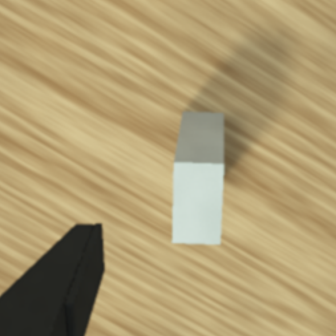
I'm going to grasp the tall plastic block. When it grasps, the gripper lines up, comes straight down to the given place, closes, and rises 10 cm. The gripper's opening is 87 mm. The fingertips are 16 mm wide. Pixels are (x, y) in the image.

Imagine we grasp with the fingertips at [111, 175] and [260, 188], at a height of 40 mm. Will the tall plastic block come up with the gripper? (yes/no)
yes
